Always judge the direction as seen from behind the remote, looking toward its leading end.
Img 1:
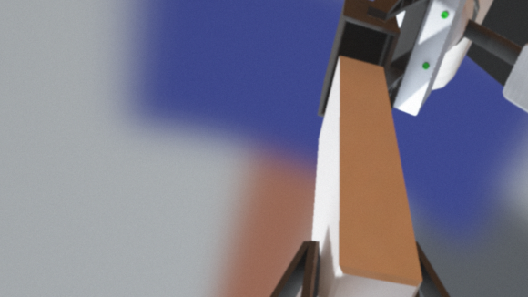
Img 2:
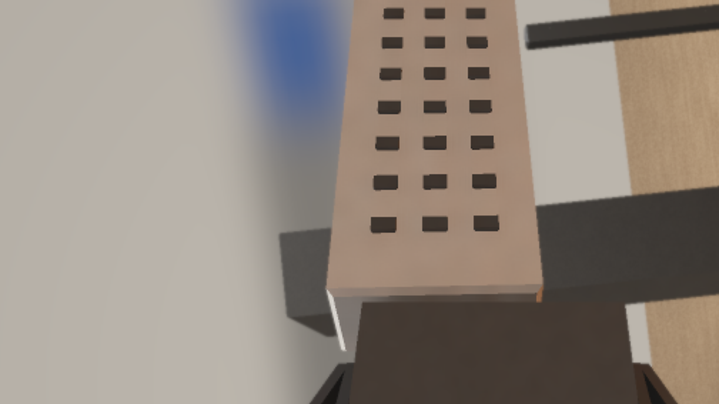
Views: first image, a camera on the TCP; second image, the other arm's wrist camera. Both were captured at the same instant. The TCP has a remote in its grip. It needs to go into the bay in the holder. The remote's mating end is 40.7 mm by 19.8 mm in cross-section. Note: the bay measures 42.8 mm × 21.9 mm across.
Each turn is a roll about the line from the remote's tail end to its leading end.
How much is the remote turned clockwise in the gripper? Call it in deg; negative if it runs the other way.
15.2
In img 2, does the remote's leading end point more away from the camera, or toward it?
Toward
